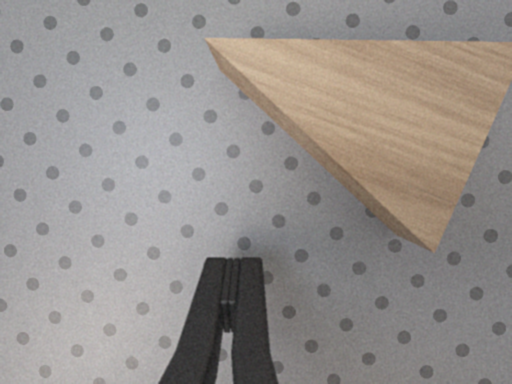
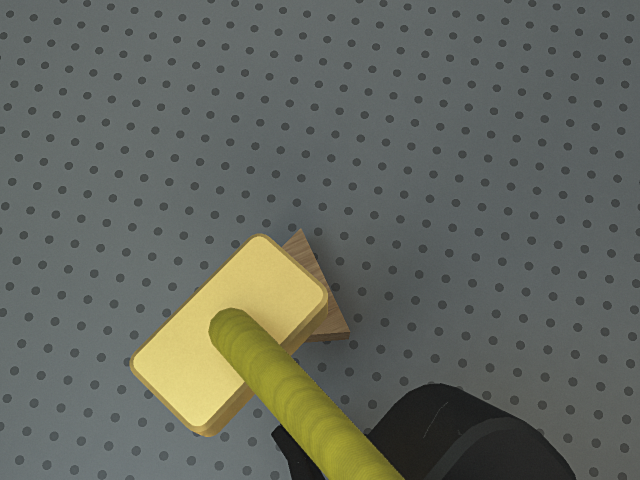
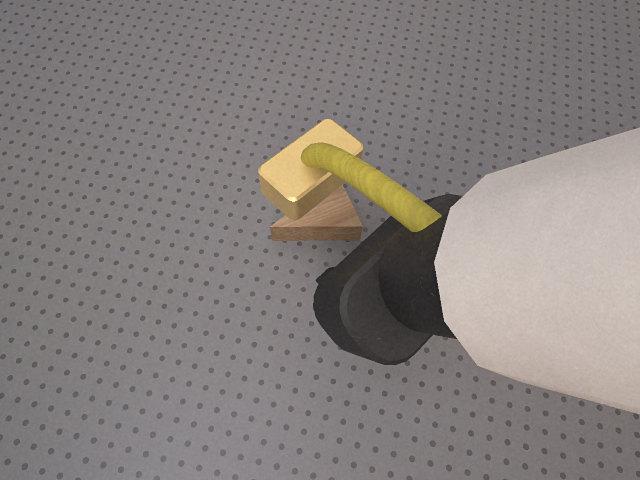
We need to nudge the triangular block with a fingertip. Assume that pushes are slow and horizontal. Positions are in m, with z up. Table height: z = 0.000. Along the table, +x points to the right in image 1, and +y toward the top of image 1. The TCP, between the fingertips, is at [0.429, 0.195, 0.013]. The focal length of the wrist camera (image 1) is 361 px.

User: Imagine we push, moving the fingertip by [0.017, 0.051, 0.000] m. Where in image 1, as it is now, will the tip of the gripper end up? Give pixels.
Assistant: [295, 86]

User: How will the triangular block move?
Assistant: It slides, and turns clockwise by about 30° (seen from above).
